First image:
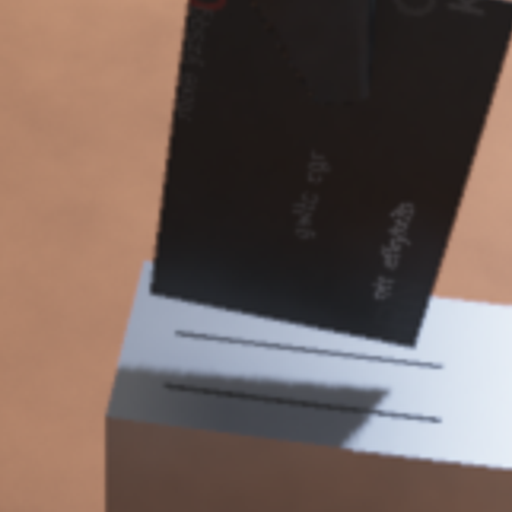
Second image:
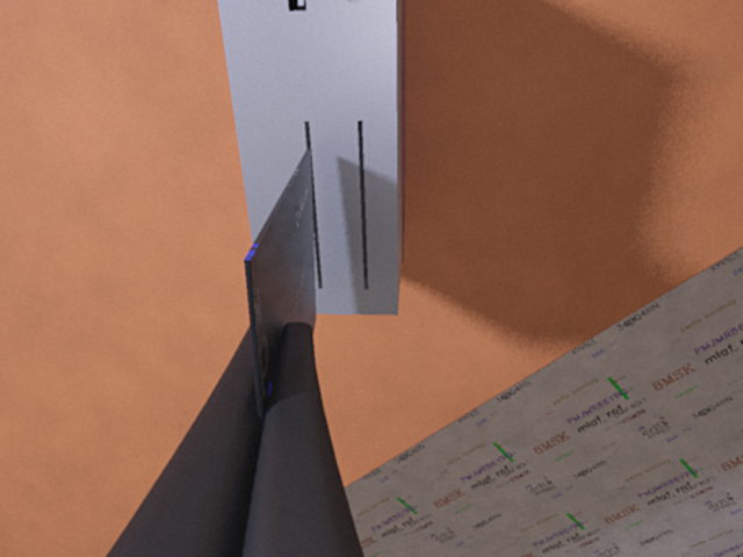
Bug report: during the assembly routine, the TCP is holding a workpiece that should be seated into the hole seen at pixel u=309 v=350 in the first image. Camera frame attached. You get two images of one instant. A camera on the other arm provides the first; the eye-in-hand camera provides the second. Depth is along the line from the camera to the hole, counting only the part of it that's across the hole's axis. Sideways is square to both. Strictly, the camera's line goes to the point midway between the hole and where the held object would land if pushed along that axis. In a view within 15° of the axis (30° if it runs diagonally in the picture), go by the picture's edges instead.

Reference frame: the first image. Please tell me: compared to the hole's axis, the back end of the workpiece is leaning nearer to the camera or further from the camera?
nearer
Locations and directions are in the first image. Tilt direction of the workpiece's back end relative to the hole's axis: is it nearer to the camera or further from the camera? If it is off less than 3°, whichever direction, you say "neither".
nearer
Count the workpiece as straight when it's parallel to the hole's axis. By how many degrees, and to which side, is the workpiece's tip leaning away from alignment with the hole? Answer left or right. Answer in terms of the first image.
4 degrees, left
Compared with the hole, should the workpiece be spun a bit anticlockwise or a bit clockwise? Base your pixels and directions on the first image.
anticlockwise
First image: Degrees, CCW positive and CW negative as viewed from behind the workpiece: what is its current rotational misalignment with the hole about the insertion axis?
-2°
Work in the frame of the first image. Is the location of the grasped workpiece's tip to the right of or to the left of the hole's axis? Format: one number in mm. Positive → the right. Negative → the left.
-6
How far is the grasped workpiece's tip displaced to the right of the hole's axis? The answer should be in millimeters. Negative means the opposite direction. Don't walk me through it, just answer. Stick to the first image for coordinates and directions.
-6
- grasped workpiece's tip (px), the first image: (282,321)
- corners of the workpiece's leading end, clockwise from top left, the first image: (156,293), (408,345), (408,348), (155,296)
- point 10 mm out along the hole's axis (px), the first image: (313,313)
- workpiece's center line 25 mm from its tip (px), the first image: (301,233)
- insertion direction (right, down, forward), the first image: [-0.09, 0.79, 0.60]
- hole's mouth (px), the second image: (314,211)
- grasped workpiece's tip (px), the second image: (312,238)
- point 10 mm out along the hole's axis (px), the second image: (308,223)
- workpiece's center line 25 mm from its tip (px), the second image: (303,270)
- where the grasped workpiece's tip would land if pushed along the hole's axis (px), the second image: (316,229)
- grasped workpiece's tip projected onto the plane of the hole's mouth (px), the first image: (279,347)
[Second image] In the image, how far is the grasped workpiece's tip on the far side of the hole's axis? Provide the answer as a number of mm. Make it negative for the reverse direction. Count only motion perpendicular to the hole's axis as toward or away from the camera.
5
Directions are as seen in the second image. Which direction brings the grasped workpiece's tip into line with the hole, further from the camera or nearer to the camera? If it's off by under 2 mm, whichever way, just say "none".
nearer
